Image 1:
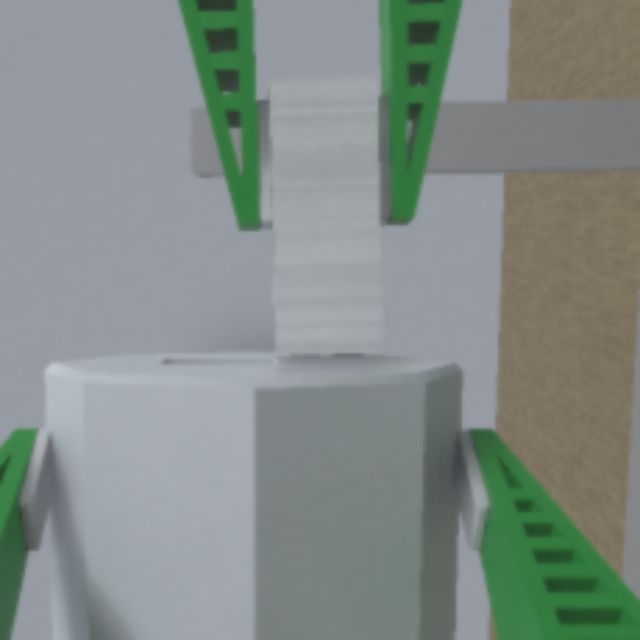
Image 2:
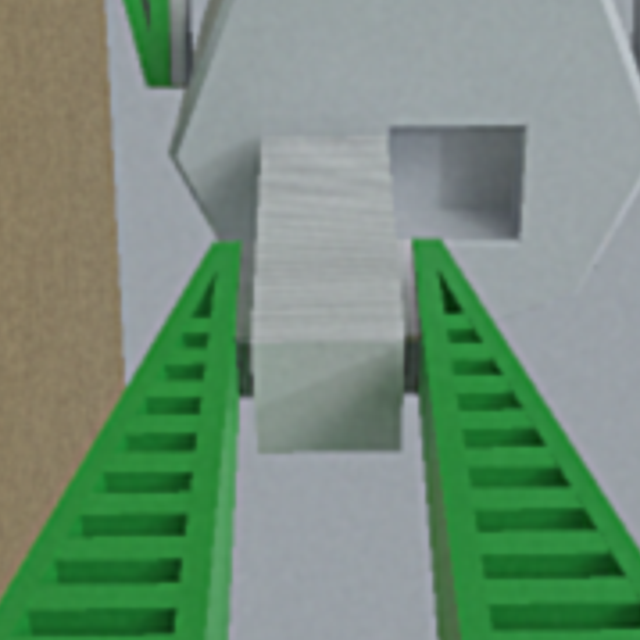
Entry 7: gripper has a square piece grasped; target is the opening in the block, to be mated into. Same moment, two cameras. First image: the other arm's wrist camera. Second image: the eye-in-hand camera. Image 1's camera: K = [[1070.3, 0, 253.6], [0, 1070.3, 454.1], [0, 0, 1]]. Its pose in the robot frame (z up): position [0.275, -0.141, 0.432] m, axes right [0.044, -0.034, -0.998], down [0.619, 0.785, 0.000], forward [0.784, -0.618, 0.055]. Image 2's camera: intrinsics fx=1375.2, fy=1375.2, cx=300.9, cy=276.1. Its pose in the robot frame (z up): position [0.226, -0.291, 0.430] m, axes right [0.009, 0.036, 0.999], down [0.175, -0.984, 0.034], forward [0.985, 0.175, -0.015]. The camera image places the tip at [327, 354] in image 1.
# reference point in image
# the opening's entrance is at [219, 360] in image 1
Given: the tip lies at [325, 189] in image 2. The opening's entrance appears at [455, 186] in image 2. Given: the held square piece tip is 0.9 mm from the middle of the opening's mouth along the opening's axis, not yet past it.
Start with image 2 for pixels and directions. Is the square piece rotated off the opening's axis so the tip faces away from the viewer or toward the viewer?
toward
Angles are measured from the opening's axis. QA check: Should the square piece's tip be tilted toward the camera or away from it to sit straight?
The tip should be tilted 4° away from the camera.
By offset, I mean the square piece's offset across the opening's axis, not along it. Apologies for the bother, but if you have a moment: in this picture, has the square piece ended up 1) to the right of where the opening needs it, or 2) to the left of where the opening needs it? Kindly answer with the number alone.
2
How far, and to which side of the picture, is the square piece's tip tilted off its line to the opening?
2° to the left
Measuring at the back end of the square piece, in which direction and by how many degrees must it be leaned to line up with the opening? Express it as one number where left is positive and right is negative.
+2°
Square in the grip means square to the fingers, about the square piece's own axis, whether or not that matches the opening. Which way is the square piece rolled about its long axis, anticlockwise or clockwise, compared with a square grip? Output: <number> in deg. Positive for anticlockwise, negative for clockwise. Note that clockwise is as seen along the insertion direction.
0
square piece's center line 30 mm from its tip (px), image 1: [321, 149]
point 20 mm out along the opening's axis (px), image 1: [219, 223]
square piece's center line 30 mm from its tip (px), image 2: [327, 345]
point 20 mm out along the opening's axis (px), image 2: [464, 274]
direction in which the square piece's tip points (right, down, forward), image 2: [0.00, -0.60, 0.80]
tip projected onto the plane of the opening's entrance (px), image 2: [325, 185]
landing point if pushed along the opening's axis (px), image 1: [327, 360]
